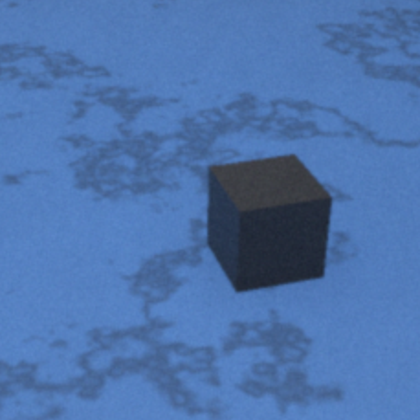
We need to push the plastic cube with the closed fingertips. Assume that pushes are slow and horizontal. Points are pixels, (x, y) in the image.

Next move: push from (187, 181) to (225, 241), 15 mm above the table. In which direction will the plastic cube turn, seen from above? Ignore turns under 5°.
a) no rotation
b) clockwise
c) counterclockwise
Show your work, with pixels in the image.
In the image, it goes mostly down.
The center of mass is at (266, 221). Projected to the push's height, it's at (265, 231).
The push's line passes left of the center of mass.
Pushing down, left of the center of mass, turns it counterclockwise.
Answer: c
